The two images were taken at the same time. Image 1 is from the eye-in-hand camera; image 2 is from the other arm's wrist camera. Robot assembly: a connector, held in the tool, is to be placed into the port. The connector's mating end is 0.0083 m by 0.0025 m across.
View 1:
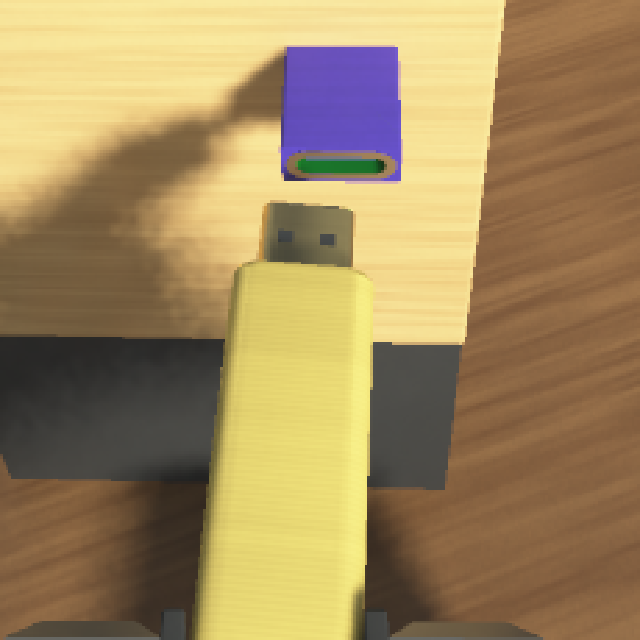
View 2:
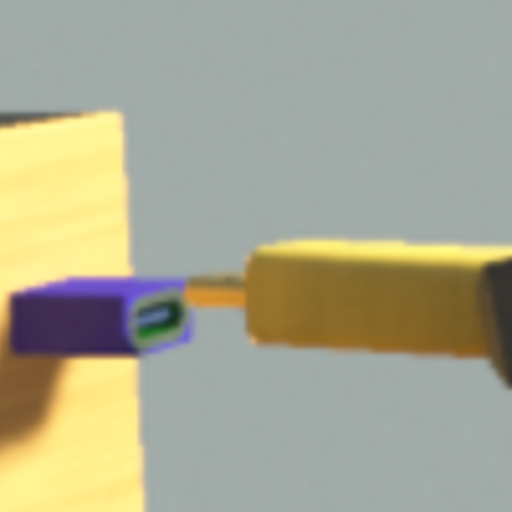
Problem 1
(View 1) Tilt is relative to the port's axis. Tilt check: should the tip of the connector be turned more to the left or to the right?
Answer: left
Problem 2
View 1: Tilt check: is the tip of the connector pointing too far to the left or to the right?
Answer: right
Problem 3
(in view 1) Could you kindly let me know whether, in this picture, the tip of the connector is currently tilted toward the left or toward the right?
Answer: The tip is tilted toward the right.
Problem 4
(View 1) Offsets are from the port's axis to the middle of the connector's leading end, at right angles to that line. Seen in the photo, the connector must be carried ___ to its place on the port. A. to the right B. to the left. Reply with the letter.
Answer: A
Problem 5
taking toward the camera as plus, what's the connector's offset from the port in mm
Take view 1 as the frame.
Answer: +3.2 mm
